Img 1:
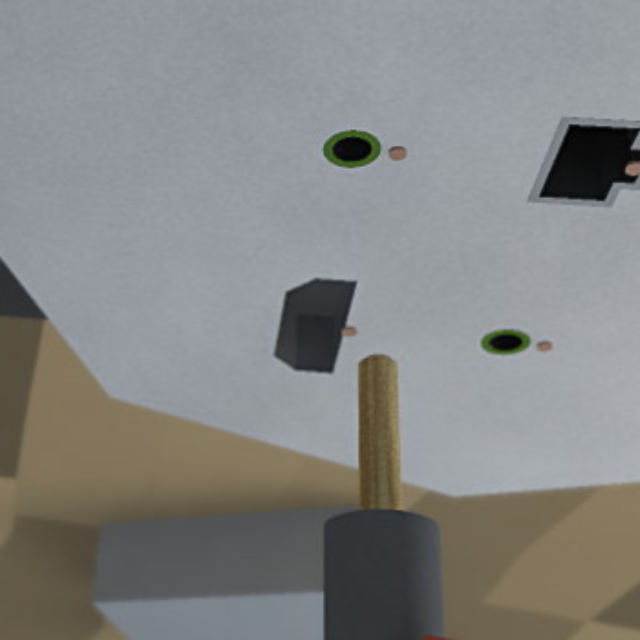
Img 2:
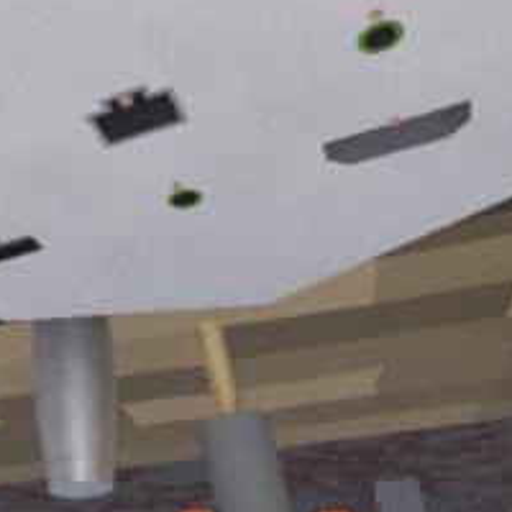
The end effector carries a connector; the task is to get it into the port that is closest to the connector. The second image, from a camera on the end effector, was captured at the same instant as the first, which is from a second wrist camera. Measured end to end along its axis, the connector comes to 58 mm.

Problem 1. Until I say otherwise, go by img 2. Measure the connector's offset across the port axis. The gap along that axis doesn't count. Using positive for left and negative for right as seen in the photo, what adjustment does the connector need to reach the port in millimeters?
+0.7 mm
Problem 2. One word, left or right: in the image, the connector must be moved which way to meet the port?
left
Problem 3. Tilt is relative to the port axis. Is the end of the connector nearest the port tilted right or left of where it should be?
left
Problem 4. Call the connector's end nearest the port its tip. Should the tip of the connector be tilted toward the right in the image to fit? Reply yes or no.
yes
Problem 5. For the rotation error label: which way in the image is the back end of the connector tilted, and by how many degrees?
Right, 5°
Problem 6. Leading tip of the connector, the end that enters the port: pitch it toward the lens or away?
Toward the lens
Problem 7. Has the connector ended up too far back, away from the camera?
No
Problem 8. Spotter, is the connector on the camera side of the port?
Yes
